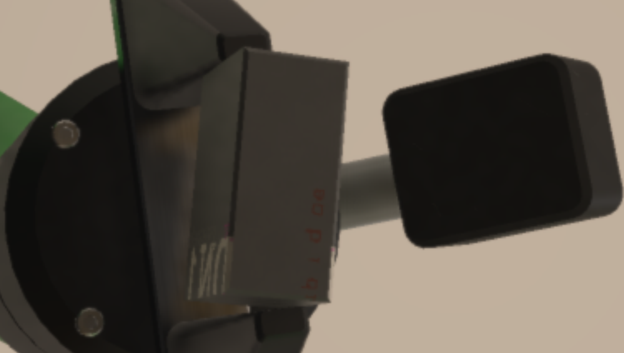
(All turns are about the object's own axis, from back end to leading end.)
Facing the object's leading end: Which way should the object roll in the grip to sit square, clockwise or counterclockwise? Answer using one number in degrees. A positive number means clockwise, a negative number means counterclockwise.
-13
